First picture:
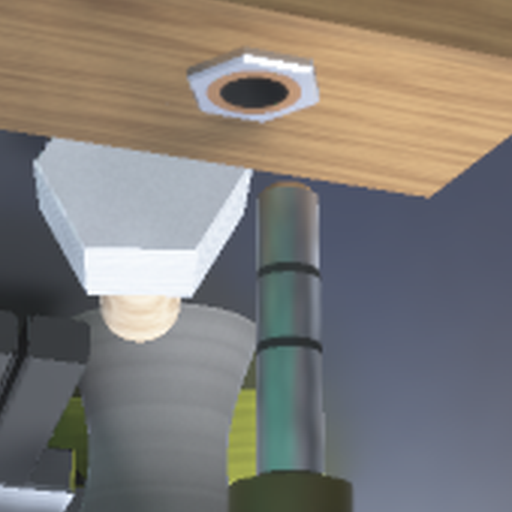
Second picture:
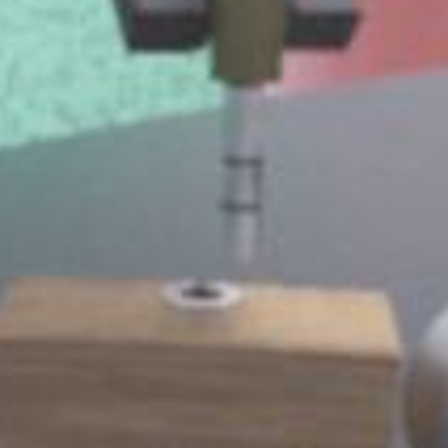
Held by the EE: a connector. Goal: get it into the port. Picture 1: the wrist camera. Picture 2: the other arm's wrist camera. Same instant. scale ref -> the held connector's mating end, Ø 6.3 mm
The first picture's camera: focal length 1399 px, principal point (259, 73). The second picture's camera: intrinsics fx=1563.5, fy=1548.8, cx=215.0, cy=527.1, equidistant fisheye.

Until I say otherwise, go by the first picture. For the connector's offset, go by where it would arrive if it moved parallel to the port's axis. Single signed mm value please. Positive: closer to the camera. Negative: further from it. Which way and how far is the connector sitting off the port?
-7
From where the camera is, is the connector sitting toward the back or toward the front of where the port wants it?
back
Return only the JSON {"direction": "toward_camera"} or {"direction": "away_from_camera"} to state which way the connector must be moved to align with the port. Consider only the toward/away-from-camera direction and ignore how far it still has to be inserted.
{"direction": "toward_camera"}
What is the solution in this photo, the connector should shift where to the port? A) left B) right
A
